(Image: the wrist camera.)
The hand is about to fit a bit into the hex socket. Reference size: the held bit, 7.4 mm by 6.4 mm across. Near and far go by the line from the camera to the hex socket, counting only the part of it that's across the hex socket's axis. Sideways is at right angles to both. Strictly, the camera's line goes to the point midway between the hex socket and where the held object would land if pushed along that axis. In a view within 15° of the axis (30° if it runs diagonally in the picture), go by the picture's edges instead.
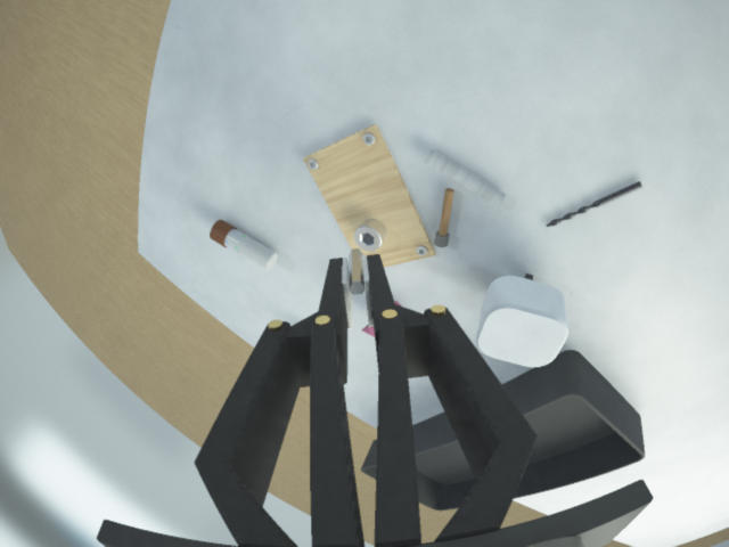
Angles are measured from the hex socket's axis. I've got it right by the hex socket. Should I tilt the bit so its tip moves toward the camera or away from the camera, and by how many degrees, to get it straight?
Tip toward the camera, 21°

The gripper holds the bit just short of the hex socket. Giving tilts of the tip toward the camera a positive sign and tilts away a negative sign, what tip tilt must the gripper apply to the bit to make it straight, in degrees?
+21°

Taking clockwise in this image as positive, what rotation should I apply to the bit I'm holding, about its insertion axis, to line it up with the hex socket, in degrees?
-21°

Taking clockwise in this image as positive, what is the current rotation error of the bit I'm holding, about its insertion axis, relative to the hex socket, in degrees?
+21°

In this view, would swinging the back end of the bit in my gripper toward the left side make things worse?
No

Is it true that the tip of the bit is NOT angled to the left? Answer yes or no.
no

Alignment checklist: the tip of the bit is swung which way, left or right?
left
